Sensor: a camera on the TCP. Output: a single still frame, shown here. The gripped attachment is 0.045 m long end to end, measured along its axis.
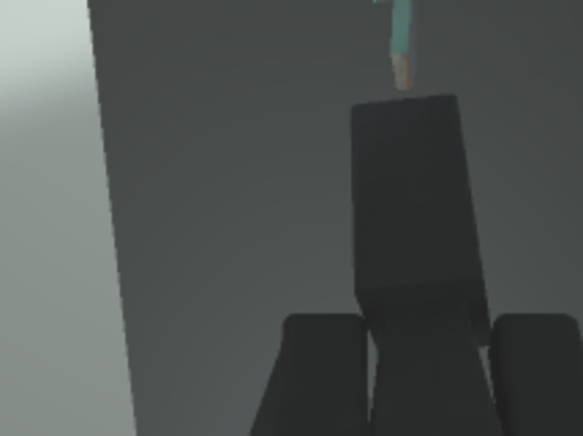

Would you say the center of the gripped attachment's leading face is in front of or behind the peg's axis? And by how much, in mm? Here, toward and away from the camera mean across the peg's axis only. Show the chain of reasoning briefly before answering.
Leading end at (411,137), peg at (402,71)
Gap along the axis ≈ 9.9 mm
Pushed straight on, it lands at (412,65)
Its miss has a component of 6.7 px toward the viewer
Scale that way ≈ 5.41 px/mm
Offset = 6.7 / 5.41 = 1.2 mm
Answer: 1.2 mm in front
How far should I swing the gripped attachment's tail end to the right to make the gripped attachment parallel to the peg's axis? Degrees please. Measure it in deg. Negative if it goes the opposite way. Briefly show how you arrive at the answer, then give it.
Leading end at (411,137)
20 mm back along its center line: (429,345)
If it were straight, that would be at (407,337)
The difference has a component of 22.6 px to the right
At about 11.26 px/mm, that's 22.6 / 11.26 = 2.0 mm
Its tail end leans asin(2.0 / 20) = 6° that way, so its leading end points to the left
Answer: -6
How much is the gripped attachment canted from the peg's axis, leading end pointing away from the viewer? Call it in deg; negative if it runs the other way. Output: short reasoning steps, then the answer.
If it were straight, the gripped attachment would be seen about 55° from end-on
It's seen about 60° from end-on
Its tail end leans 60 - 55 = 5° away from the viewer, so its leading end points toward the viewer
Answer: -5
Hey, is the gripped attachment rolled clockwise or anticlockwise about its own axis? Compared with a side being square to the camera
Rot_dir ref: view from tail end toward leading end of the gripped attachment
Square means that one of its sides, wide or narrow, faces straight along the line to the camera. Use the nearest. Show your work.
Across its leading end, its midline runs from (360,143) to (462,132)
Square to the camera, that would run from (360,141) to (462,134)
So it's rolled about 4° anticlockwise
Answer: Anticlockwise
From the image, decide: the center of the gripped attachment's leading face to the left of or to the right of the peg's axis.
Right
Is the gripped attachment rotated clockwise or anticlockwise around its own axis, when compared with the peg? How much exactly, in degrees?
1° anticlockwise
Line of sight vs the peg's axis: 51°
